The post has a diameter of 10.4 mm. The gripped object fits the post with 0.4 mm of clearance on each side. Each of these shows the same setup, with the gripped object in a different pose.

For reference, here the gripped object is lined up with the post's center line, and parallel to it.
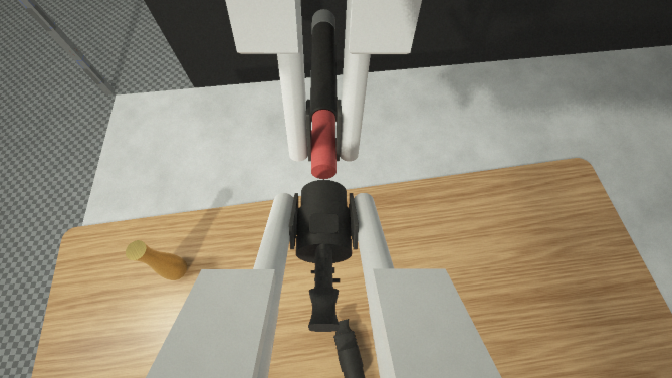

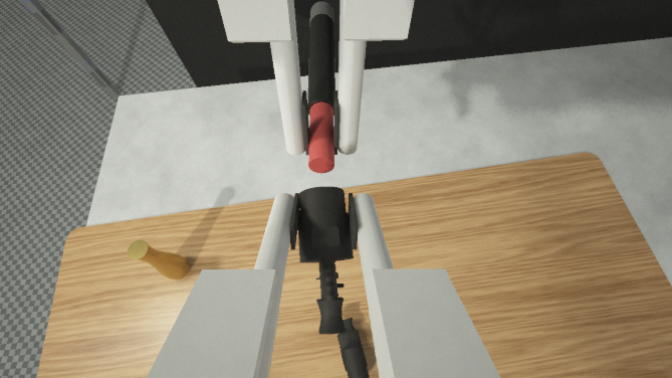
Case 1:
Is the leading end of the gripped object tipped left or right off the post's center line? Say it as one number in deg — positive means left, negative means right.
5
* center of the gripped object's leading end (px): (321,192)
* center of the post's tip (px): (321,165)
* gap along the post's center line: 10.8 mm

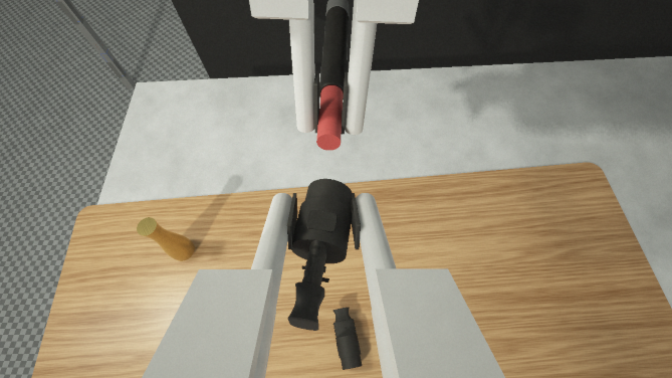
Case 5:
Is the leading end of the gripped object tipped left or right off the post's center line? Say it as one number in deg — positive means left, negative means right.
-7
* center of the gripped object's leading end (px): (330,191)
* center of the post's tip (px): (328,142)
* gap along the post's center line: 23.9 mm

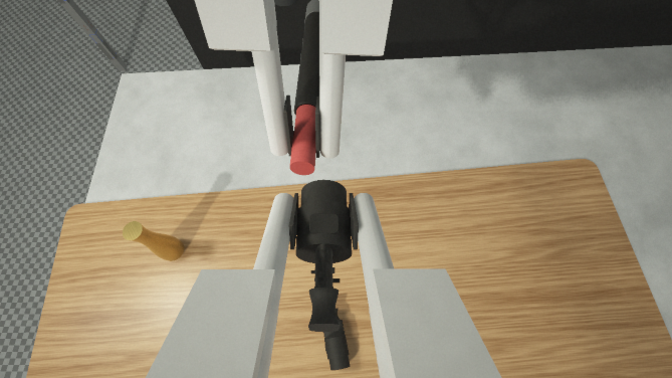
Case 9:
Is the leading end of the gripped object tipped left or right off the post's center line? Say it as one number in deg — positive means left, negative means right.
3
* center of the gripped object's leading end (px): (323,191)
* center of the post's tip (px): (302,168)
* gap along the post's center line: 10.6 mm

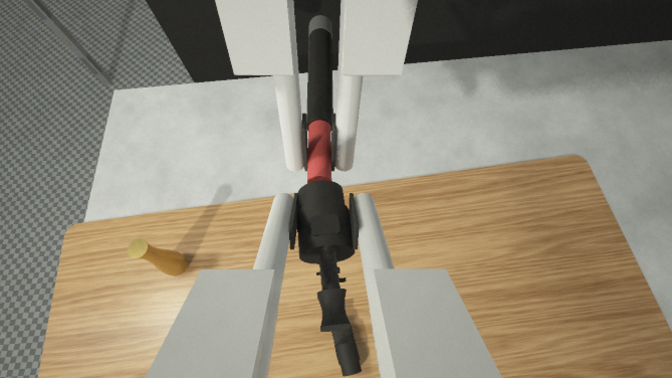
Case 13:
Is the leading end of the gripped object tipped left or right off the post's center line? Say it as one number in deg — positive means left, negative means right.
6
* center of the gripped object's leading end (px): (320,191)
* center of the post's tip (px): (319,182)
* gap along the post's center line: 8.1 mm

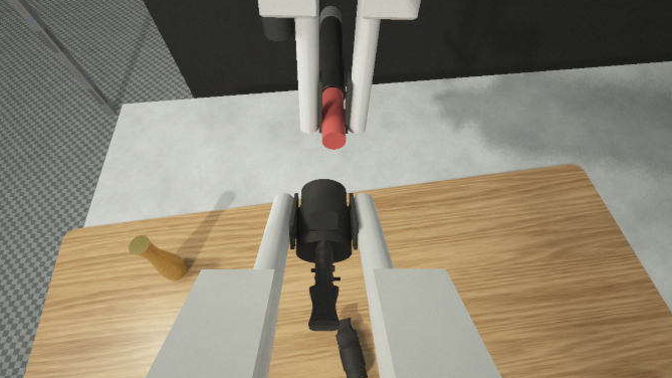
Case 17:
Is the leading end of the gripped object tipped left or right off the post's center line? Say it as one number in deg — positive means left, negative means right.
0
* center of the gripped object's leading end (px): (323,191)
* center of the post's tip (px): (333,141)
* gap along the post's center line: 25.0 mm

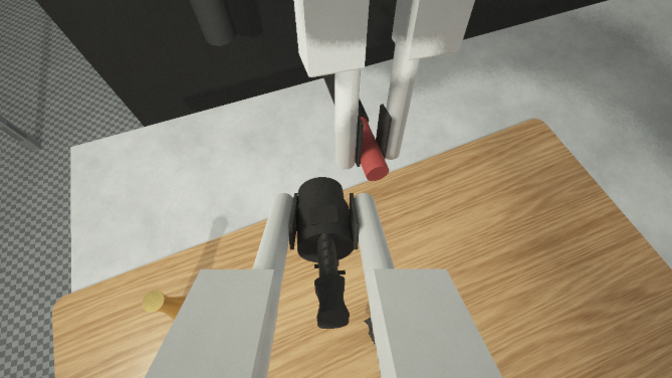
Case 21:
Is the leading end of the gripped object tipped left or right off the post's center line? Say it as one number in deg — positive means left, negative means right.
-8
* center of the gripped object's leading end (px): (320,191)
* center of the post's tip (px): (377,173)
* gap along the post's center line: 6.1 mm

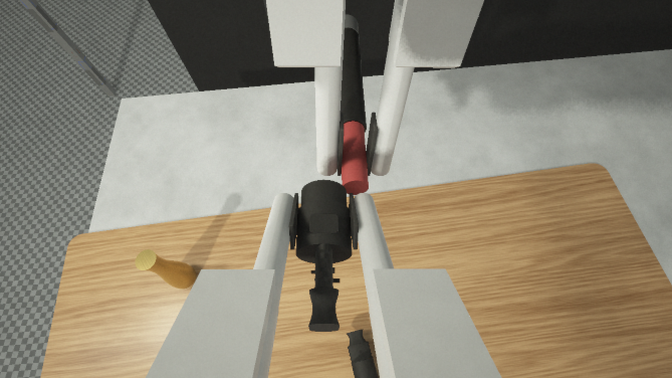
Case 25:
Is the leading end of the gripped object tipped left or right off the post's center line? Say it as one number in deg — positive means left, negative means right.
0
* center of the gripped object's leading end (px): (323,191)
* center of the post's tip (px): (355,188)
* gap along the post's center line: 0.2 mm
